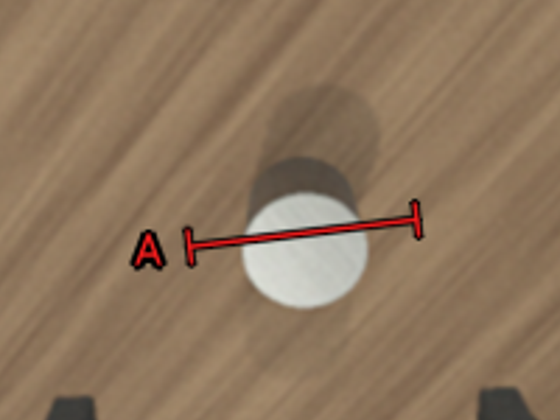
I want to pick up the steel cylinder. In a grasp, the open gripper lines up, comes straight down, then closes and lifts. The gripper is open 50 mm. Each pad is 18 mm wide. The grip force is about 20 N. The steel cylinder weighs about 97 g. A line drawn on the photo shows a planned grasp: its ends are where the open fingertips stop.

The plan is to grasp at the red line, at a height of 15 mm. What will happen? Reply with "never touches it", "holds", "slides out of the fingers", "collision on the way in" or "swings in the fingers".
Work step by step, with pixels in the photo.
Open fingertips: (189, 246) and (416, 219)
Way in: clear.
The fingers overlap it by 9 mm from their tips.
Width at the pads: 24 mm
Once gripped, the pads press on it head-on.
Weight: about 97 g
Center of mass: (303, 228), 0 mm horizontally from the middle of where it's gripped
The pads can hold that.
Answer: holds
